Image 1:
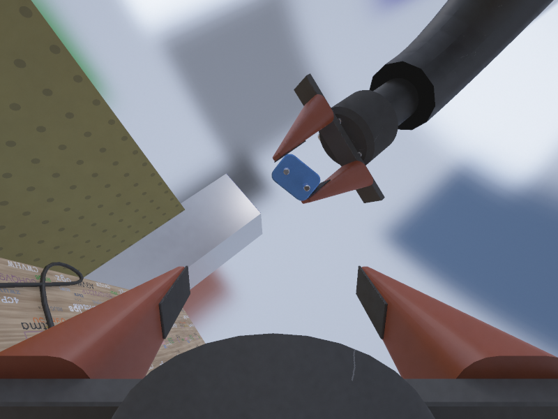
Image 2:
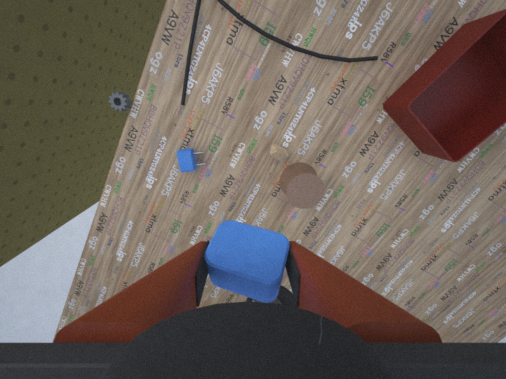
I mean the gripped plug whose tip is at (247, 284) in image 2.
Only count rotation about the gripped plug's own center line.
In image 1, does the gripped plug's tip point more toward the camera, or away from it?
Toward
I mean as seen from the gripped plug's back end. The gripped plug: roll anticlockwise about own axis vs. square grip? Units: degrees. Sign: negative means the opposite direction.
-18
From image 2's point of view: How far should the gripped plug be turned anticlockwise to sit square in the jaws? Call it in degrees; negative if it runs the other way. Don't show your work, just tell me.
+18
